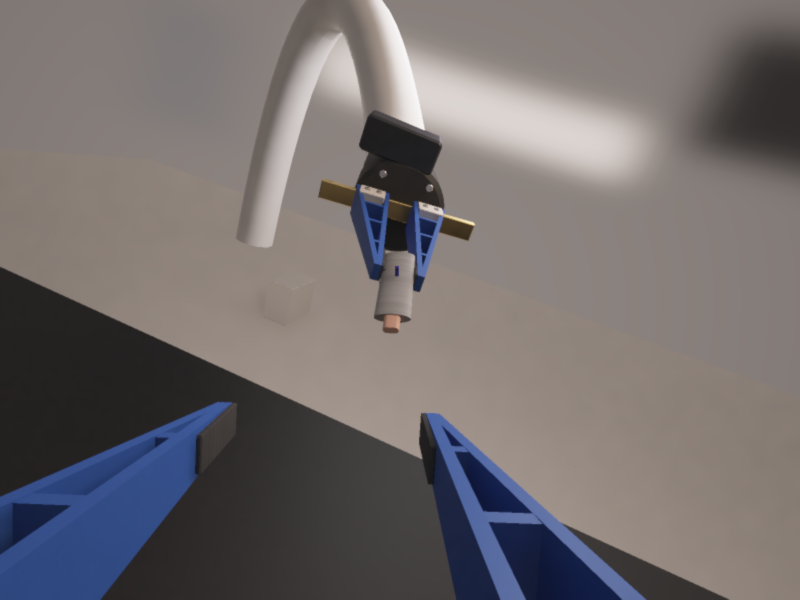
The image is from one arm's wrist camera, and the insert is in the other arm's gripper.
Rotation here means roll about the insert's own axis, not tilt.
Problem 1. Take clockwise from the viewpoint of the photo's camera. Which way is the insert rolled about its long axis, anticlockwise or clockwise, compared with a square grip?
Anticlockwise
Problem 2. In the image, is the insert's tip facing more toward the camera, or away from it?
Toward
